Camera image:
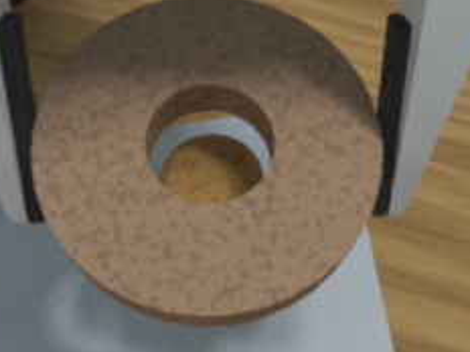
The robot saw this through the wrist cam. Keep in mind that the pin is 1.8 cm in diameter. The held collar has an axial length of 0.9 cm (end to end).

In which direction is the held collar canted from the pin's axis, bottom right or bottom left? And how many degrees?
Left, 6°
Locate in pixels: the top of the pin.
(209, 178)
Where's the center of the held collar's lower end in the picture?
(210, 164)
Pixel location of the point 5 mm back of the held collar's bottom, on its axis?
(210, 152)
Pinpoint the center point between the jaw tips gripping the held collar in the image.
(211, 212)
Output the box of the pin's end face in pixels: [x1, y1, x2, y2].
[167, 139, 251, 218]
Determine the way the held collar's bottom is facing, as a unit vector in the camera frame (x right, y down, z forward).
[-0.07, 0.34, 0.94]
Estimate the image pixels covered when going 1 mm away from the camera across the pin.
5.6
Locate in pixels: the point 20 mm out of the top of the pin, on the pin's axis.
(193, 127)
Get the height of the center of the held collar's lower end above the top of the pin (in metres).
0.006 m
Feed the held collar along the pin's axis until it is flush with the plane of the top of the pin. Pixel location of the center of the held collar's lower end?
(214, 178)
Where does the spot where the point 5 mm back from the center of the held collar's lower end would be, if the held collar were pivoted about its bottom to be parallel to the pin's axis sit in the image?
(206, 152)
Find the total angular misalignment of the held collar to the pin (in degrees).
6°
